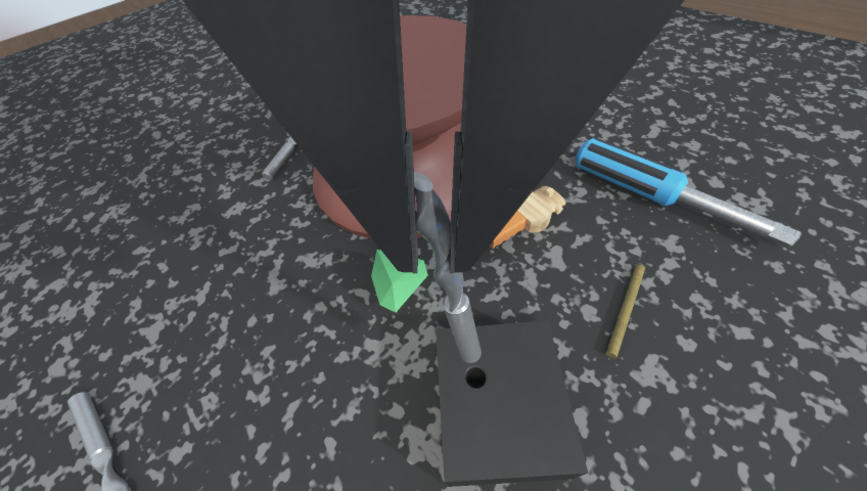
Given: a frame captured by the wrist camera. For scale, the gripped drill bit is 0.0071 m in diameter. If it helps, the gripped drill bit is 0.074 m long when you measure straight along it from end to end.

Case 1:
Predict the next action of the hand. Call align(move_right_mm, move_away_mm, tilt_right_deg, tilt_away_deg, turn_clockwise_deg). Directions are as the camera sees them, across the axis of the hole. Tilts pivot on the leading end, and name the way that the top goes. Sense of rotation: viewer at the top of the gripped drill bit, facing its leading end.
align(1.8, -1.9, 7, -3, 0)
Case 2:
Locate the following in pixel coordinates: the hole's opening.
(475, 376)
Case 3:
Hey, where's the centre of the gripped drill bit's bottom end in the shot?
(470, 353)
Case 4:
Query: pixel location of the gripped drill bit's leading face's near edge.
(470, 361)
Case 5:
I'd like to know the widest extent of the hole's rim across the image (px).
21
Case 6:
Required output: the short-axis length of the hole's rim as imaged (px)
20
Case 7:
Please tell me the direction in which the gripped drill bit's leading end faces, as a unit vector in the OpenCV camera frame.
[0.20, 0.64, 0.74]
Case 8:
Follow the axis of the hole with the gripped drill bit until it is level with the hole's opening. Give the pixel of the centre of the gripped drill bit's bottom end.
(470, 371)
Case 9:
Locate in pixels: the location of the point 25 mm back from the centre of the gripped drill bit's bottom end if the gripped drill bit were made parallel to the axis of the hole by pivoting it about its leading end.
(470, 320)
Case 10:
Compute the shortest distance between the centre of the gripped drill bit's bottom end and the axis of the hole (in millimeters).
3
